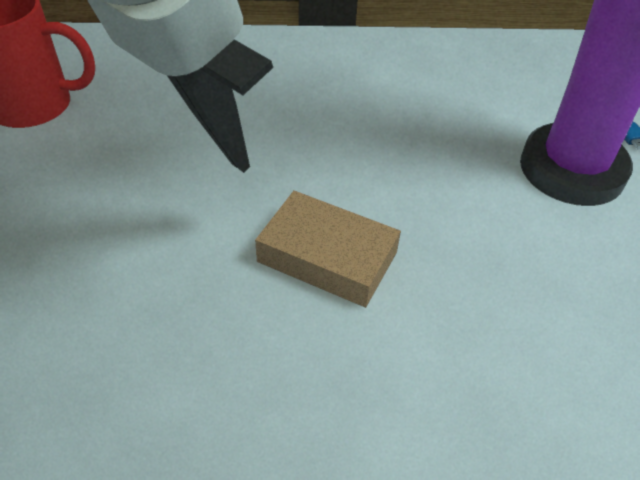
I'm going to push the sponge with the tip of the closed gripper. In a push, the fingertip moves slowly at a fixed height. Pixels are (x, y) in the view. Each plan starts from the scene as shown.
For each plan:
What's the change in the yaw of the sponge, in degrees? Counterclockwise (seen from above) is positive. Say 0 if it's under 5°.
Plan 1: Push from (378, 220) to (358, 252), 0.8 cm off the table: -26
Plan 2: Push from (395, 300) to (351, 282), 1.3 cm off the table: -14
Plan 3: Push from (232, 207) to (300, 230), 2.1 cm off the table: 0
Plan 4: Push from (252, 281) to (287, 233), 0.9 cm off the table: -26
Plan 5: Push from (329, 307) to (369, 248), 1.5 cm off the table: 36
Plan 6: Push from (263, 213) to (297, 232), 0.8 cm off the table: 0
